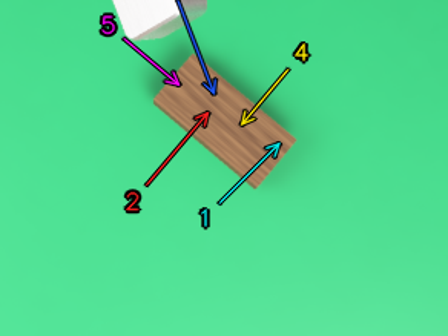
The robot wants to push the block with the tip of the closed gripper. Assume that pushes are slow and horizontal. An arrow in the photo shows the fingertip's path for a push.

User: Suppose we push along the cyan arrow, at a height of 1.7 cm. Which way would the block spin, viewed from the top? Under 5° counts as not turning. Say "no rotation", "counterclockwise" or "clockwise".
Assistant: counterclockwise
